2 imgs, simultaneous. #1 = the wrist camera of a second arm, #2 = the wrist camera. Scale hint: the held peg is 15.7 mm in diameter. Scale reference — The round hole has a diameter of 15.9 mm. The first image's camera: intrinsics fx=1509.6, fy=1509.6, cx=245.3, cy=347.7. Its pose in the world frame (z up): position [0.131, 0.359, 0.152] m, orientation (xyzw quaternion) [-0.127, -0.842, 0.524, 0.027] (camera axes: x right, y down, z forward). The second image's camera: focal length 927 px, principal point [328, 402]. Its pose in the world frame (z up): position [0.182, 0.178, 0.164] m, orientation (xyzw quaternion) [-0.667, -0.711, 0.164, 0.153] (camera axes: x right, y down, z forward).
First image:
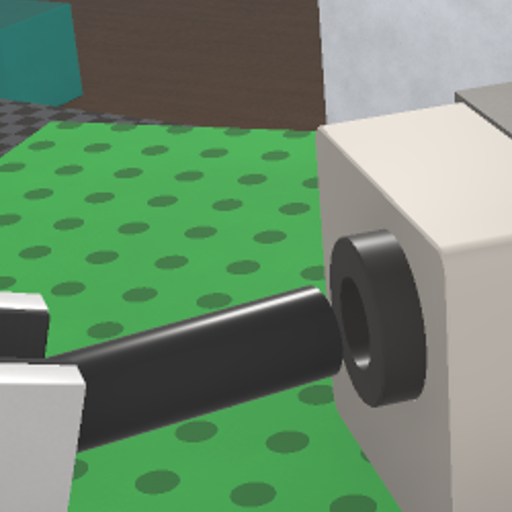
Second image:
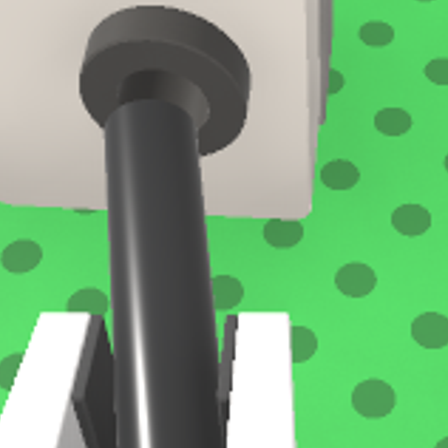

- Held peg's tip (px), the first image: [319, 330]
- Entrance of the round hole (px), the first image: [354, 322]
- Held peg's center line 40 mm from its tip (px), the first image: [95, 395]
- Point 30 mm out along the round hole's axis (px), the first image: [178, 356]
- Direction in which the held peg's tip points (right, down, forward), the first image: [0.90, -0.26, 0.36]
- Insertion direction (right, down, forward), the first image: [0.97, -0.19, 0.18]
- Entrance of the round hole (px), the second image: [163, 104]
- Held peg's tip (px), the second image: [150, 133]
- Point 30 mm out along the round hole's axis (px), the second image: [136, 247]
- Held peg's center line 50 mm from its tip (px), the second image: [169, 390]
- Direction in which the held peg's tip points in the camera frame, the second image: [-0.14, -0.89, 0.44]
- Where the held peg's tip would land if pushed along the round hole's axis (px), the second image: [155, 108]
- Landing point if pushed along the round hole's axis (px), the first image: [352, 324]

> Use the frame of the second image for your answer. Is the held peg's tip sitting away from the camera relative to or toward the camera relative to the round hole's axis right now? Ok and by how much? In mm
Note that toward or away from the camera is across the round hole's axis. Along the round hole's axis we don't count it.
Away, 1.4 mm

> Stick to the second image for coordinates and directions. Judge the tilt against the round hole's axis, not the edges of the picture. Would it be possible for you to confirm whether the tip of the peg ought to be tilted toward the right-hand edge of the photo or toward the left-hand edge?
It ought to be tilted toward the right-hand edge.

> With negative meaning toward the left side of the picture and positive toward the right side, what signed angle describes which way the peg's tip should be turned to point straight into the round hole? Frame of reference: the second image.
+11°

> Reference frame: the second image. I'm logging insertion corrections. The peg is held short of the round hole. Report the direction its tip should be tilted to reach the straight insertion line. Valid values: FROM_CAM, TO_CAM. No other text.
TO_CAM

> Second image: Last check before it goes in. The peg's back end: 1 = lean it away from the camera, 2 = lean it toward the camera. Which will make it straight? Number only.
1

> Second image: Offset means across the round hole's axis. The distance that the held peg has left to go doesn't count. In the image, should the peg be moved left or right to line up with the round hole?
Right

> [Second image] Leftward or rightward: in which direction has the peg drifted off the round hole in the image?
Leftward
